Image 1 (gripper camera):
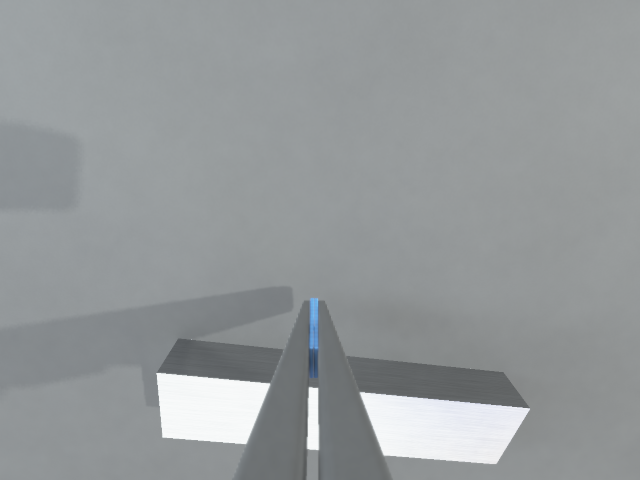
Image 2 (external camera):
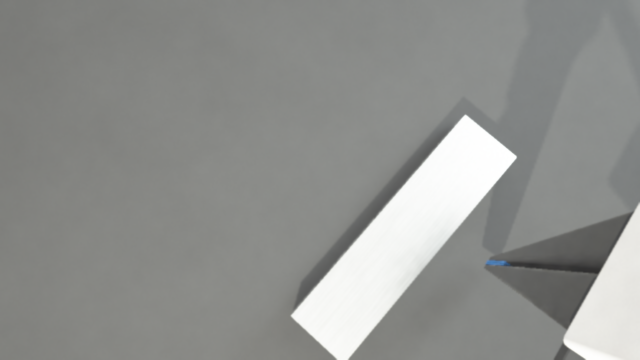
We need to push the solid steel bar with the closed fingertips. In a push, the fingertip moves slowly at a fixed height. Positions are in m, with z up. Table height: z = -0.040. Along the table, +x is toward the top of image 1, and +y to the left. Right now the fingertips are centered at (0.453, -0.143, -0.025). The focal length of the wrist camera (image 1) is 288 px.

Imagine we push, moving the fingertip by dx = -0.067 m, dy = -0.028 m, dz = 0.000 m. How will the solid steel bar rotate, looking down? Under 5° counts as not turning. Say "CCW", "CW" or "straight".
CW
